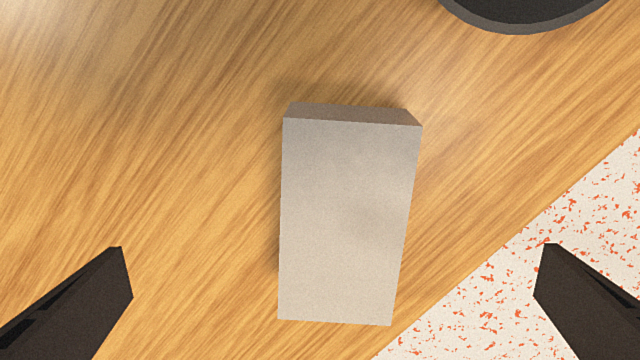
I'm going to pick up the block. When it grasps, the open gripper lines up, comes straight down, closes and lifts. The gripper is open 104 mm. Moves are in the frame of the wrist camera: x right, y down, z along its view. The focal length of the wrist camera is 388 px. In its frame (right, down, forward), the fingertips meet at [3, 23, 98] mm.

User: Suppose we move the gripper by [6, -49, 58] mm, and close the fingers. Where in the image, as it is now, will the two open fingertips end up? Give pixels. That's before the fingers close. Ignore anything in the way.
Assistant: [214, 118] and [472, 114]

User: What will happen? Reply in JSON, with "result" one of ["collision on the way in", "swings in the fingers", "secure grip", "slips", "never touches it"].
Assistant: {"result": "secure grip"}
